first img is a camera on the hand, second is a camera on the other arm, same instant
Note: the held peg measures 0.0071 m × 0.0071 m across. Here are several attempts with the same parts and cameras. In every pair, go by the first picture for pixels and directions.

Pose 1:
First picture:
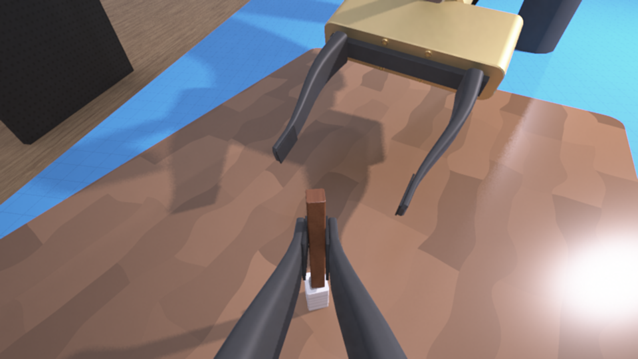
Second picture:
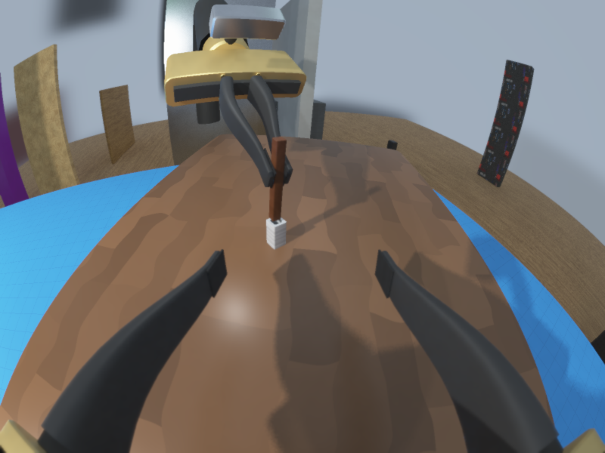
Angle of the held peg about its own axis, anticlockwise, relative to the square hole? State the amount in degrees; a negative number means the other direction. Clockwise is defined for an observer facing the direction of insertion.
-7.1

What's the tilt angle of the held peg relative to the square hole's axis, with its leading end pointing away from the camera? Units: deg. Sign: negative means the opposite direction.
-4.1

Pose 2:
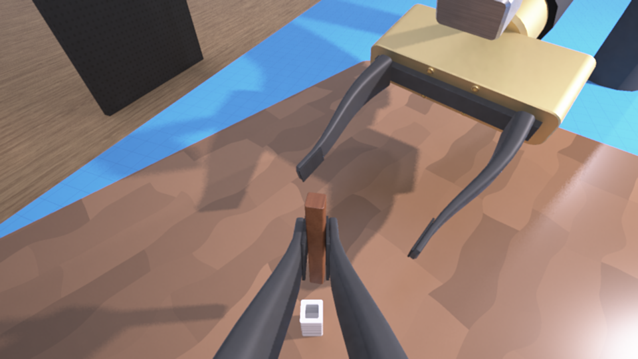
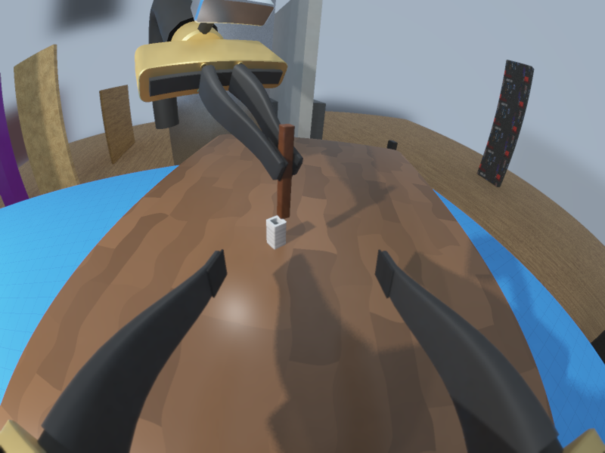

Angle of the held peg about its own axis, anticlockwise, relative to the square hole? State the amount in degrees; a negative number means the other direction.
-9.5

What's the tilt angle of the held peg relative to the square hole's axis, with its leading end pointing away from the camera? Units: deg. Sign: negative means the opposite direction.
0.2

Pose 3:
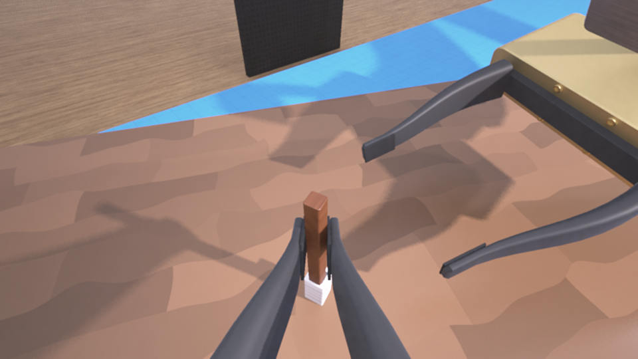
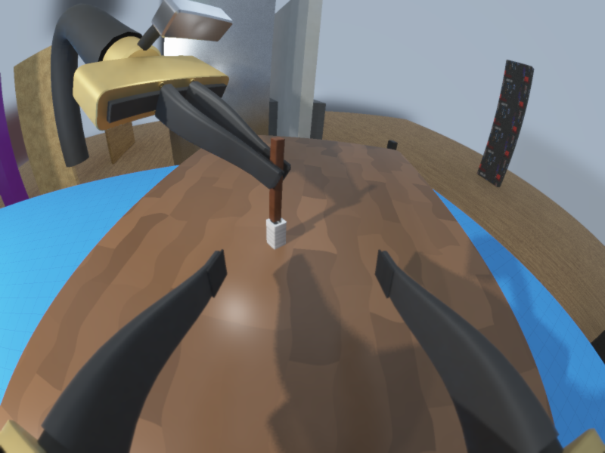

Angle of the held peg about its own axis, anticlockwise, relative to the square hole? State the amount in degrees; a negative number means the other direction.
-1.5

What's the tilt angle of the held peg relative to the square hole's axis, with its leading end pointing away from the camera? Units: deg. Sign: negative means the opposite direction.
0.3

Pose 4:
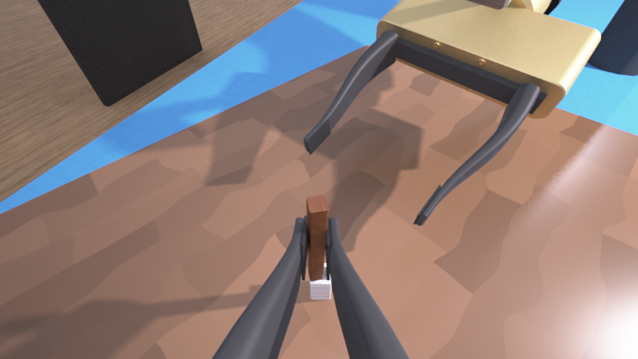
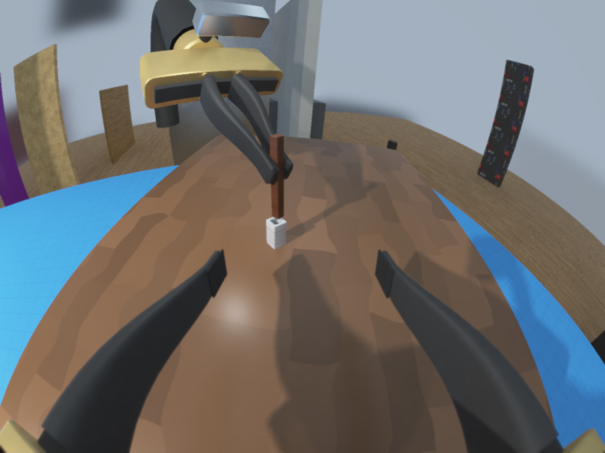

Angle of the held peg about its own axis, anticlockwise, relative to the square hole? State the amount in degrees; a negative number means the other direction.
12.8

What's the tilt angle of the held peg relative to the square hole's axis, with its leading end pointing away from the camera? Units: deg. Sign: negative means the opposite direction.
1.9

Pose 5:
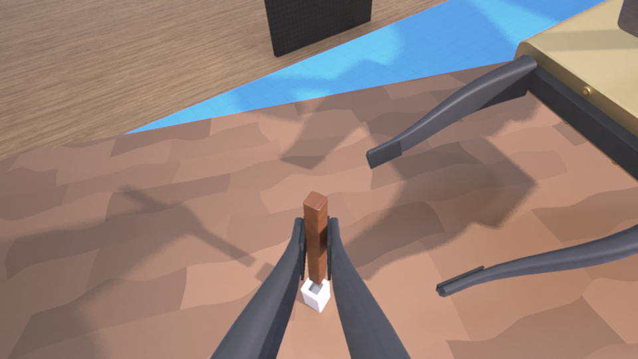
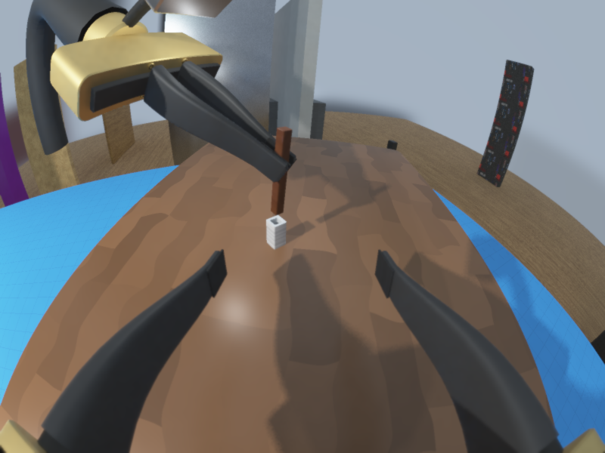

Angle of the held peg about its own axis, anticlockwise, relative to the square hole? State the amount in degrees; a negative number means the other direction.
2.3

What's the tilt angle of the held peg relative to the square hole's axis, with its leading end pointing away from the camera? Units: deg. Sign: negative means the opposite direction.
-3.7

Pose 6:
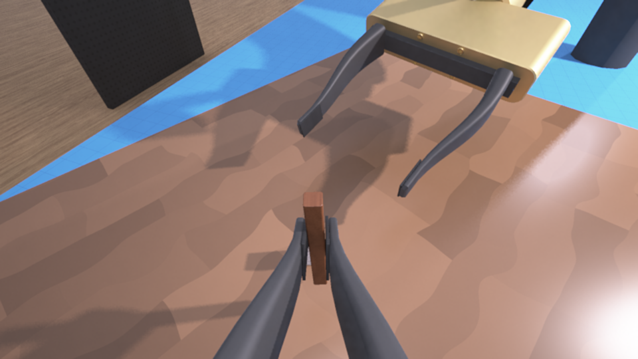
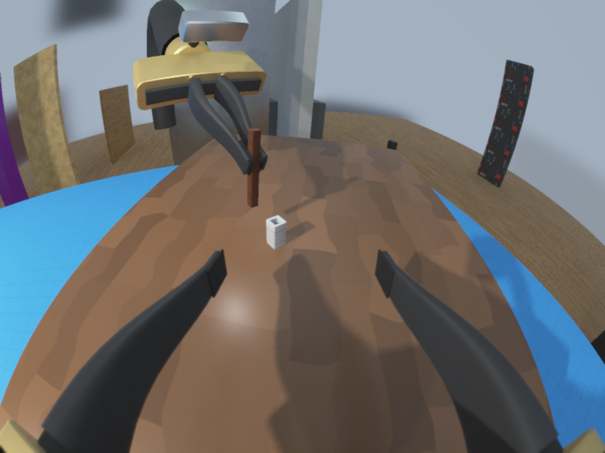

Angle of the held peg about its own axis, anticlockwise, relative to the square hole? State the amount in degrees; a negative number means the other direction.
0.0

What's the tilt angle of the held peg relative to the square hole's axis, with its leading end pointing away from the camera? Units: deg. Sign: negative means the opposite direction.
-1.2
